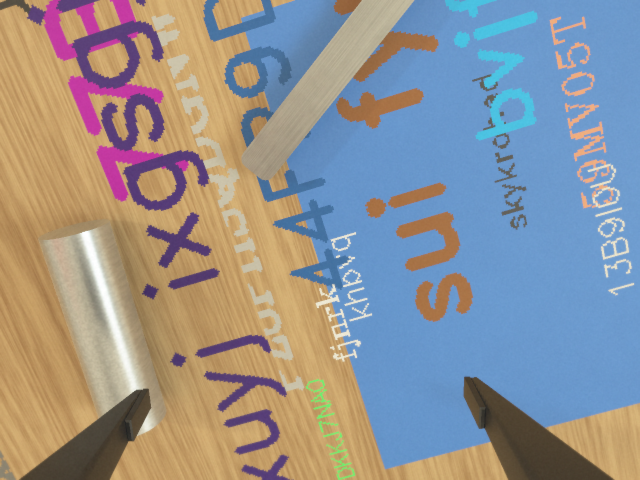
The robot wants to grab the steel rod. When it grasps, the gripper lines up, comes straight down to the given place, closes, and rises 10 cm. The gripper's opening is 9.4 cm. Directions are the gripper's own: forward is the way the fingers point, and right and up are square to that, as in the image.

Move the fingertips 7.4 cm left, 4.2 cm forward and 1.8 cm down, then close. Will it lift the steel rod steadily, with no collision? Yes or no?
Yes

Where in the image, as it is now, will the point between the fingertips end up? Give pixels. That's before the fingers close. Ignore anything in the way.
(117, 382)
